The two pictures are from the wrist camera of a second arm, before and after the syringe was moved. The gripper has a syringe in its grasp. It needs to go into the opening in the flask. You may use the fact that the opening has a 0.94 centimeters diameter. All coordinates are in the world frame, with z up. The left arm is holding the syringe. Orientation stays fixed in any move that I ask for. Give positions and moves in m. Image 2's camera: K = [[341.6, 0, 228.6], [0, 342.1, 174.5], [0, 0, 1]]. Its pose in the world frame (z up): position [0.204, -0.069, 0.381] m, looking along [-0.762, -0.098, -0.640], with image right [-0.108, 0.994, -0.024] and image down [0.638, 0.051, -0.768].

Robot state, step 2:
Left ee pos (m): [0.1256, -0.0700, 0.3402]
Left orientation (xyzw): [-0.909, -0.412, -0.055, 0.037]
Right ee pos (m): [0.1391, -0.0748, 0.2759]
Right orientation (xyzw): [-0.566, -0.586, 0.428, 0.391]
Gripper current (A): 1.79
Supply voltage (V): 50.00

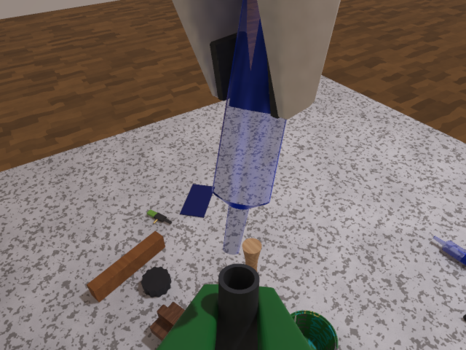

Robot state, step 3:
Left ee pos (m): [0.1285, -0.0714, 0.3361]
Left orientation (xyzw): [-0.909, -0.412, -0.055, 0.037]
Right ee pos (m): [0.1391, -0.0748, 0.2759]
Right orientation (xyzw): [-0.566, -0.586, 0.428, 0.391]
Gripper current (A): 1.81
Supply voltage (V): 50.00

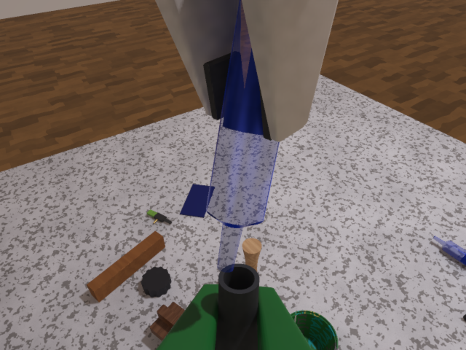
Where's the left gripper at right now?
[0.1285, -0.0714, 0.3361]
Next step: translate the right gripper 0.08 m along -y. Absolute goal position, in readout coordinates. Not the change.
[0.1391, -0.1548, 0.2759]
